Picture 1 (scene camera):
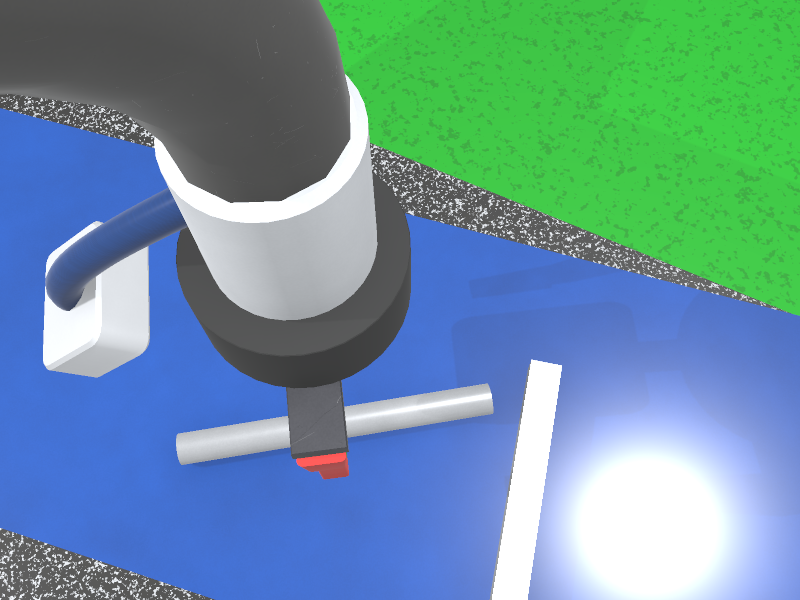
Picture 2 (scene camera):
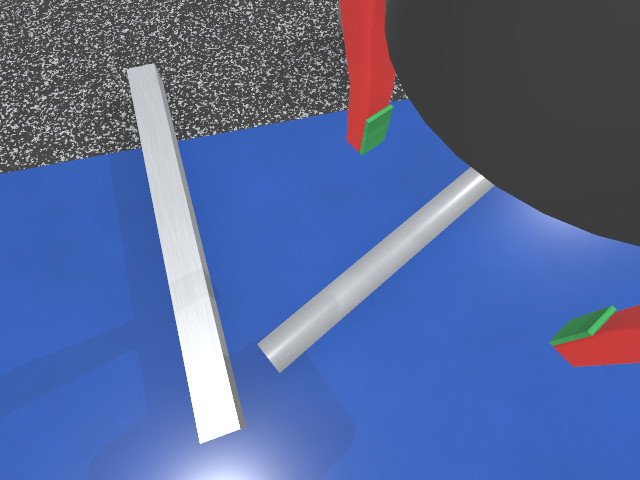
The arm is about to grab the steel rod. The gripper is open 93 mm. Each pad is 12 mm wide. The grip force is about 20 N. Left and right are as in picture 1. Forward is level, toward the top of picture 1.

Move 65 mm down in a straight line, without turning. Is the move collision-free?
No
